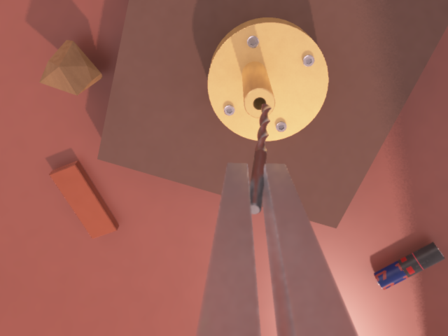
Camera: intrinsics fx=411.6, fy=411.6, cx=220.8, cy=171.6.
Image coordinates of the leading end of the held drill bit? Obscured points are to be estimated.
(266, 106)

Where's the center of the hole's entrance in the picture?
(259, 103)

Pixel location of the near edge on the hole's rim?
(258, 97)

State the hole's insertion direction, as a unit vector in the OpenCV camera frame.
[0.03, -0.46, 0.89]

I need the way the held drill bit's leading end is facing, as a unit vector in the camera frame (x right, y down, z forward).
[0.15, -0.59, 0.79]

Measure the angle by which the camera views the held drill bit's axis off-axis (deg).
27.4

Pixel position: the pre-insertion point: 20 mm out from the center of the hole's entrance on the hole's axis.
(262, 120)

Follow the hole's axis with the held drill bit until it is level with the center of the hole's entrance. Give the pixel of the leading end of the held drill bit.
(265, 101)

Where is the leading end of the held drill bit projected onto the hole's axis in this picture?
(260, 108)

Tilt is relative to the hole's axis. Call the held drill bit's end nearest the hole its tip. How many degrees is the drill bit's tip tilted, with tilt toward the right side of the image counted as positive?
8.7°

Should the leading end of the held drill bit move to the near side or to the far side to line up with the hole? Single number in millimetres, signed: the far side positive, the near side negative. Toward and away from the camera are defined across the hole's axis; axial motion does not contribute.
0.3

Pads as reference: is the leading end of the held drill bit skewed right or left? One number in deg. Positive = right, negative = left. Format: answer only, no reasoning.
6.7

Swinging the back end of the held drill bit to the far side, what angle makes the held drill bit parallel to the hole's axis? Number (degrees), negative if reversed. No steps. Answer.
-7.4

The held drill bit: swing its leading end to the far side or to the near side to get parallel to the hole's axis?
far side
